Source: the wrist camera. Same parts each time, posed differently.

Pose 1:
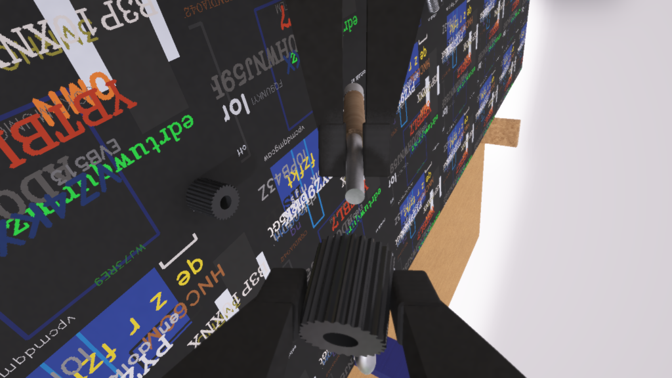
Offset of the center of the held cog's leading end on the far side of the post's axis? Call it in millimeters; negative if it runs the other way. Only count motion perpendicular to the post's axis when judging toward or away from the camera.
4.2

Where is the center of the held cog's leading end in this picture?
x=355, y=255

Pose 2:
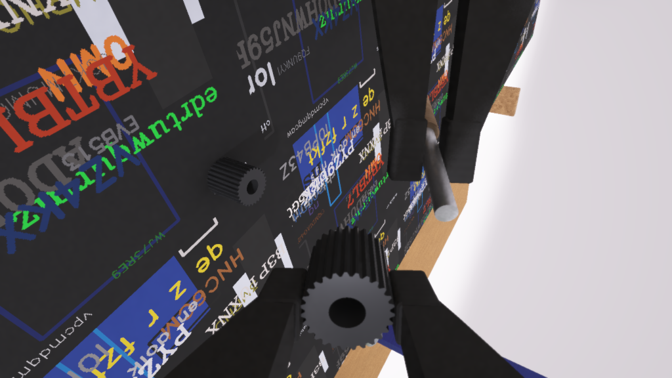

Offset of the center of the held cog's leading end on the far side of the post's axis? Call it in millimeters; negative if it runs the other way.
9.7

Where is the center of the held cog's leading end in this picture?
x=348, y=259

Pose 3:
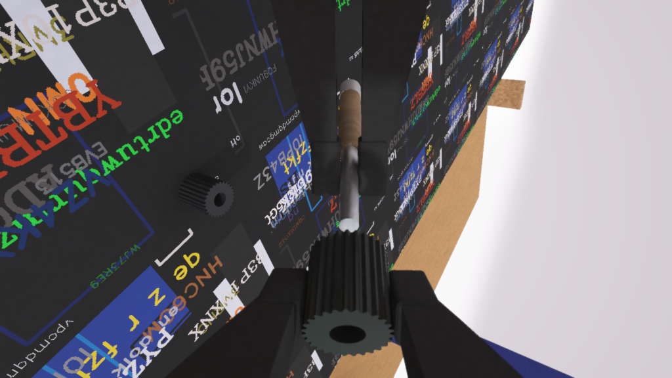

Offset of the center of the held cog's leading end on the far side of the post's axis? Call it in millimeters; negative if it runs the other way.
0.0

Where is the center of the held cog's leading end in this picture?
x=348, y=255

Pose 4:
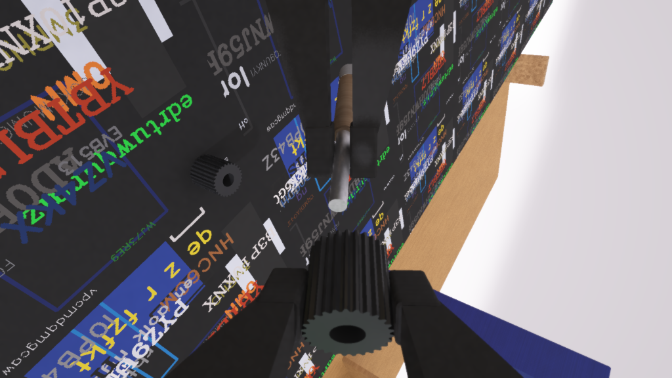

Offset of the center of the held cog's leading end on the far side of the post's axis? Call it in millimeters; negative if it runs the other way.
-3.0

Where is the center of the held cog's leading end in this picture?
x=348, y=255

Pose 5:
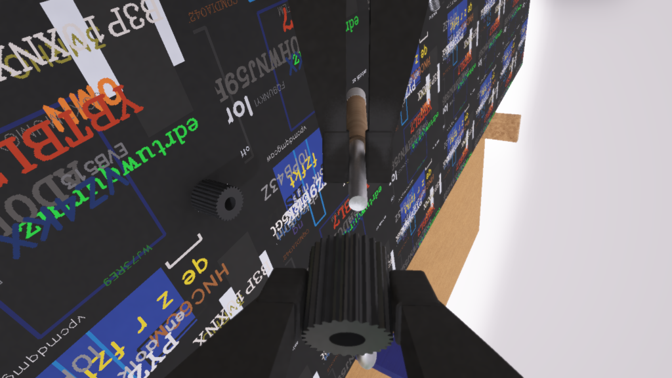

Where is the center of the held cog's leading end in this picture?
x=348, y=255

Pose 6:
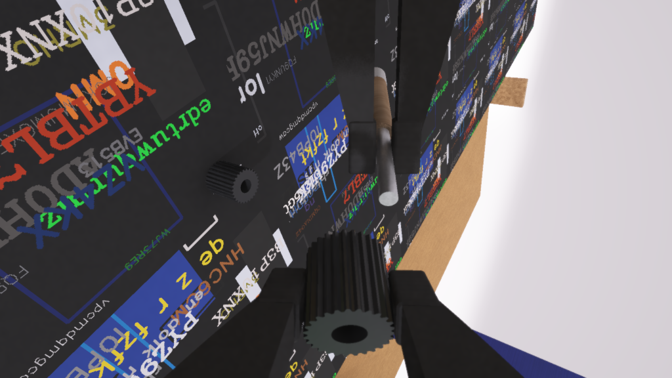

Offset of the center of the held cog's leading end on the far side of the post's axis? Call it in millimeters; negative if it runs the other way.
0.1

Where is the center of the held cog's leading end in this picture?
x=345, y=255

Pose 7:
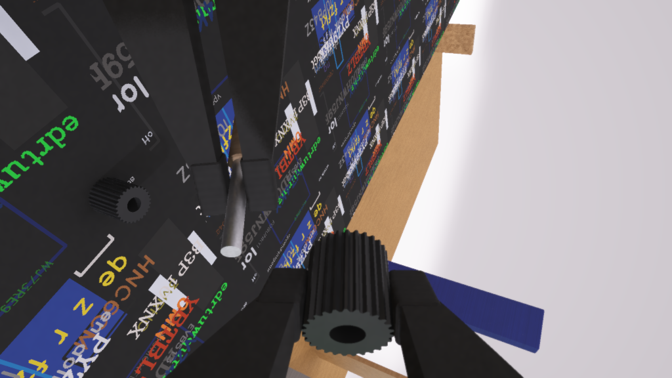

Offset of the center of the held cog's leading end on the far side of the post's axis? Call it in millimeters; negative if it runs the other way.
-9.6

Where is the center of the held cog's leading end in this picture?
x=348, y=255
